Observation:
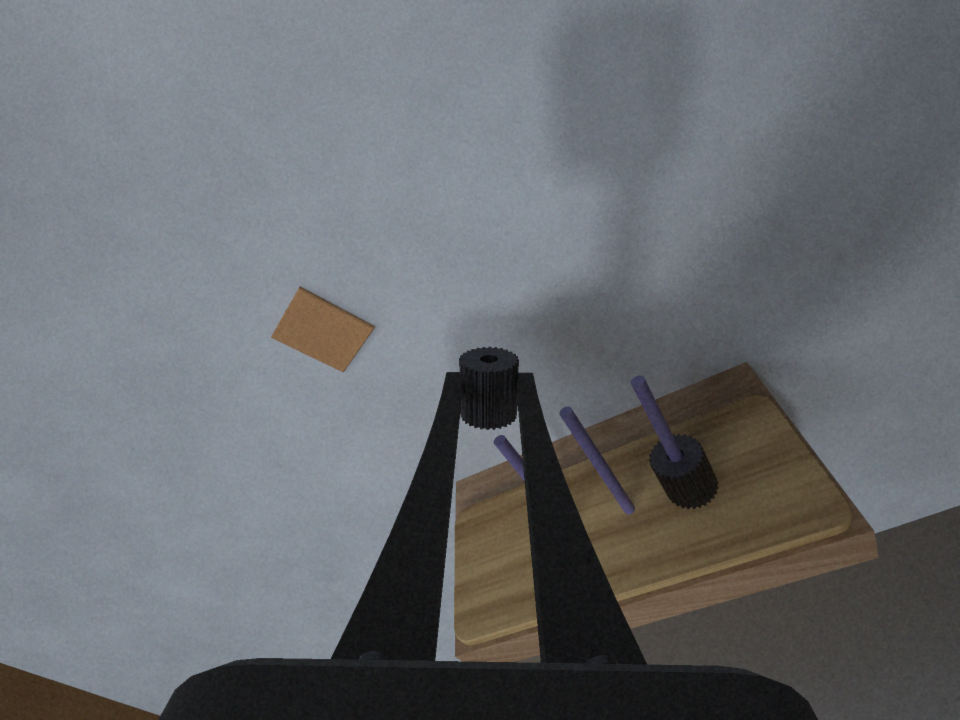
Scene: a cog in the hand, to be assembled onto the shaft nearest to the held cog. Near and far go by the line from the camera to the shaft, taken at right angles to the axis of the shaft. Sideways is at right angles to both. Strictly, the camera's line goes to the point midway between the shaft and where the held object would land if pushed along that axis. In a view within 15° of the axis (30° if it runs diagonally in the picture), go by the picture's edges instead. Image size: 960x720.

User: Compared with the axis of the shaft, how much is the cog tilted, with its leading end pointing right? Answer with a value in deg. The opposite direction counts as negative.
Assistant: -32

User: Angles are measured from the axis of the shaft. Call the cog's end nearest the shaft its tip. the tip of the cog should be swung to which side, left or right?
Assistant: right

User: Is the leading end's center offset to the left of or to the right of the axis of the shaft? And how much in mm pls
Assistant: 3 mm right

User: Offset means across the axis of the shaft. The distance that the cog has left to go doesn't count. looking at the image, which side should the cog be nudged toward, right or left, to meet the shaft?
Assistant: left

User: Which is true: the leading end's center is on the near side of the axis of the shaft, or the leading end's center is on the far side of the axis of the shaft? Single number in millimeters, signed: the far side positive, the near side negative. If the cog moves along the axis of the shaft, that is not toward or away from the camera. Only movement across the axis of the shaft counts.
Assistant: 2

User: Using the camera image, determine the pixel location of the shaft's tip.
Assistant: x=499, y=440

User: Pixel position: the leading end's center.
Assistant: x=488, y=414

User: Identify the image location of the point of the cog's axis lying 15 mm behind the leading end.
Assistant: x=488, y=380

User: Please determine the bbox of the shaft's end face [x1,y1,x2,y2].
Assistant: [493, 434, 505, 445]

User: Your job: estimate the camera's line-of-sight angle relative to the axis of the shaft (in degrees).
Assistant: 49

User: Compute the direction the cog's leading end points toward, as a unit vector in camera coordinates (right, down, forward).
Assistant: [0.00, 0.90, 0.43]

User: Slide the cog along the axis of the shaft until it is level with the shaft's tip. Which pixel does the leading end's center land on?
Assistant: x=502, y=432
